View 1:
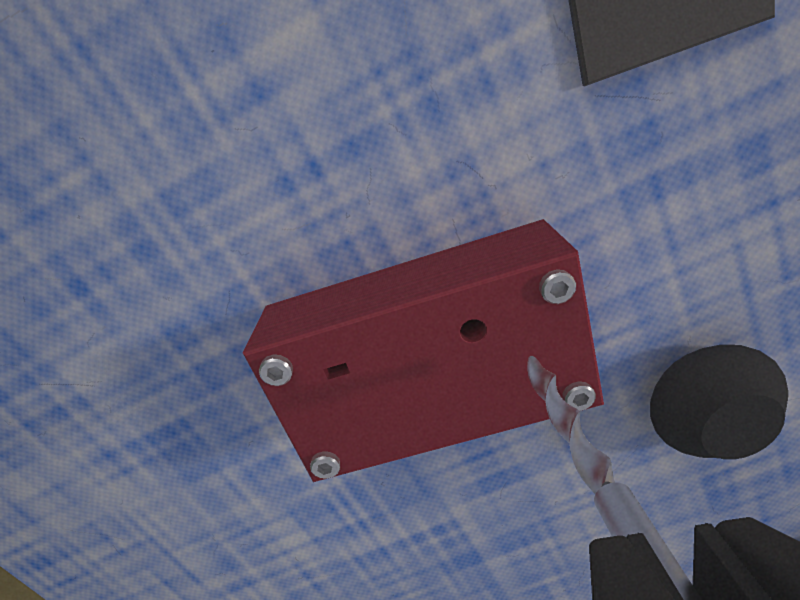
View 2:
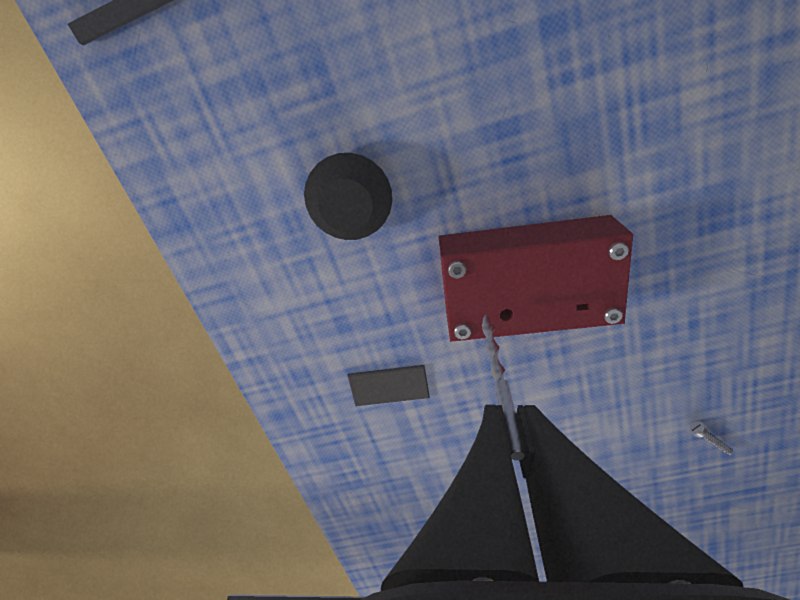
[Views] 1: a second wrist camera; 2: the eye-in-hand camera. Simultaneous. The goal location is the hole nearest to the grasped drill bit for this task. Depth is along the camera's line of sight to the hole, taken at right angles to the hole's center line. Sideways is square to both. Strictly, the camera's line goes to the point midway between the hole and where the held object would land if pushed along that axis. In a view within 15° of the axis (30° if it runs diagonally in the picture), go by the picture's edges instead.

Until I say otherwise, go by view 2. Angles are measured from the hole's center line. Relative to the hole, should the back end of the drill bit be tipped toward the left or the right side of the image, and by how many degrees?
Toward the right side, 2 degrees

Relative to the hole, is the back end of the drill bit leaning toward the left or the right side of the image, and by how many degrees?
Toward the left side, 2 degrees

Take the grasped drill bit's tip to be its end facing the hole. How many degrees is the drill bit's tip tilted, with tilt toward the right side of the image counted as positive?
2°

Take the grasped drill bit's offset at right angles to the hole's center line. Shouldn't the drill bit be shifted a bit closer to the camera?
No

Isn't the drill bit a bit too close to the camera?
Yes

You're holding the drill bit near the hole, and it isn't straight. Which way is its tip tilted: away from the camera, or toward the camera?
toward

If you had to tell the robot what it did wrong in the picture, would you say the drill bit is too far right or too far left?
I'd say it's too far left.

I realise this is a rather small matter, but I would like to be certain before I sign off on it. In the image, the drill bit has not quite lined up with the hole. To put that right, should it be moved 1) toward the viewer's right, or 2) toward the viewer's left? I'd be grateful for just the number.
1
